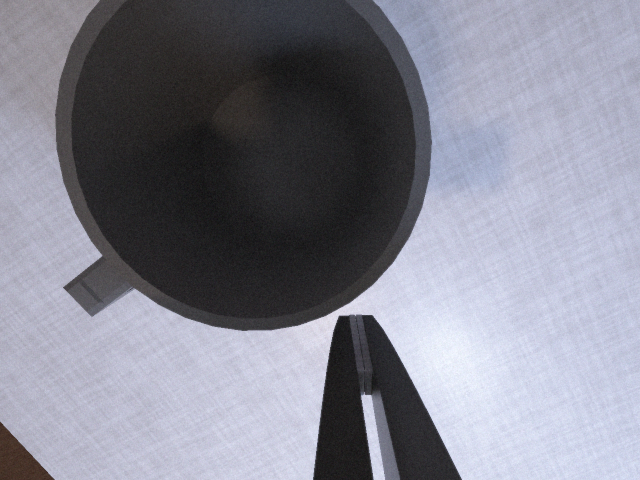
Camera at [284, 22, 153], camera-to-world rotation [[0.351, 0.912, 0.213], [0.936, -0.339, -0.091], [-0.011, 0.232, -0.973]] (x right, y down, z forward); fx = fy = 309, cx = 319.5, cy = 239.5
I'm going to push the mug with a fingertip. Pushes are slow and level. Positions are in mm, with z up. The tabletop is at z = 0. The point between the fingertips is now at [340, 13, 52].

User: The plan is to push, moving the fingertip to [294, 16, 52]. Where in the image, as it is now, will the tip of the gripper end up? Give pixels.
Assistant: [315, 200]

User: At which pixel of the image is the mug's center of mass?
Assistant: [263, 173]

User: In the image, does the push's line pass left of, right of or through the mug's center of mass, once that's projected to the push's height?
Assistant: Right of it

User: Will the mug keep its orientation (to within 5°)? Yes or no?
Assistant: No

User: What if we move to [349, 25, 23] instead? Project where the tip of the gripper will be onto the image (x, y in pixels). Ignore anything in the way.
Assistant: [378, 301]

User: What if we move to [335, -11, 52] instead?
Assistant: [288, 333]
